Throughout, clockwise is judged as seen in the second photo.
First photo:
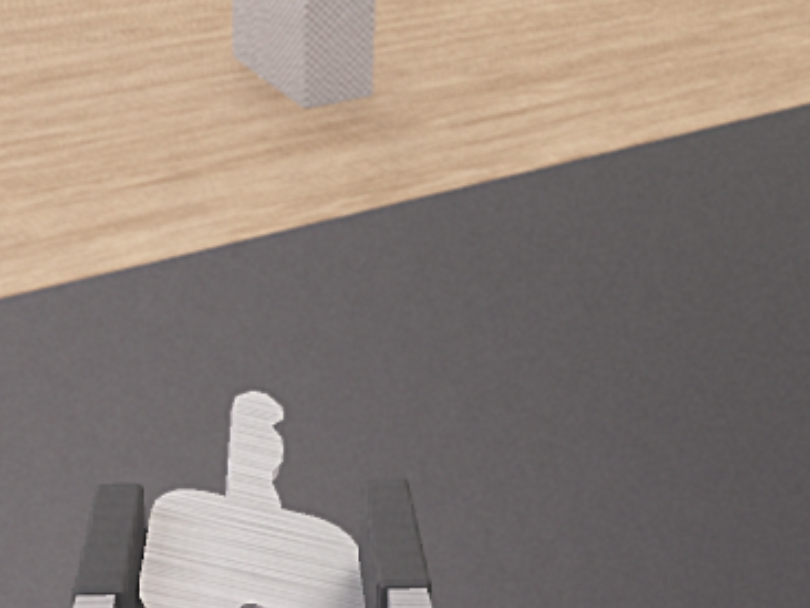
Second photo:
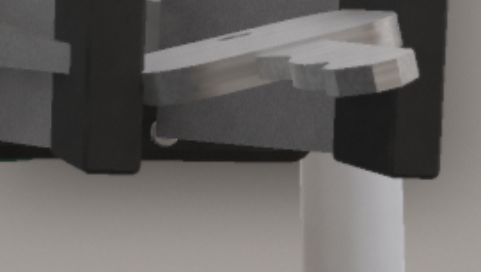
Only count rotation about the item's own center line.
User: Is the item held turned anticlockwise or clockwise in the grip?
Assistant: Anticlockwise
